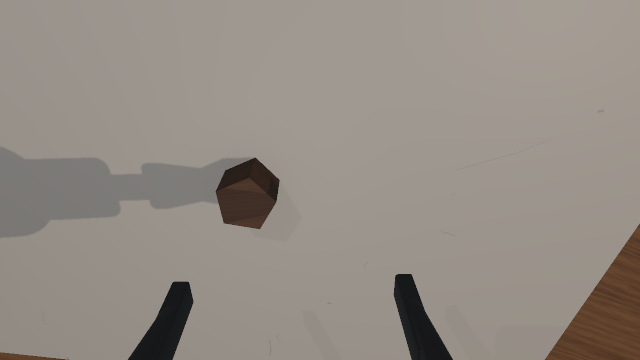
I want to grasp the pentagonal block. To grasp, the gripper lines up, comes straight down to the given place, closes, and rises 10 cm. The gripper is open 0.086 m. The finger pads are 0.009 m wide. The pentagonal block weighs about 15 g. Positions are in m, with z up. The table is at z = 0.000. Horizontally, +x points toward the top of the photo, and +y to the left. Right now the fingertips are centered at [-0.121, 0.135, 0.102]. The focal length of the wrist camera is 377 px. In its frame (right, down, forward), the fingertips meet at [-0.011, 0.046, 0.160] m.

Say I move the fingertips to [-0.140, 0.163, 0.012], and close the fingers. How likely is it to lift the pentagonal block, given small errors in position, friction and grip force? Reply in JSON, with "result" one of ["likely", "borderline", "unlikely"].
{"result": "borderline"}

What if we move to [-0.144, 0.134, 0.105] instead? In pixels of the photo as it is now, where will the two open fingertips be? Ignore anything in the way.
[200, 336] and [392, 329]

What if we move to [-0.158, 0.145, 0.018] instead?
[220, 243] and [348, 239]
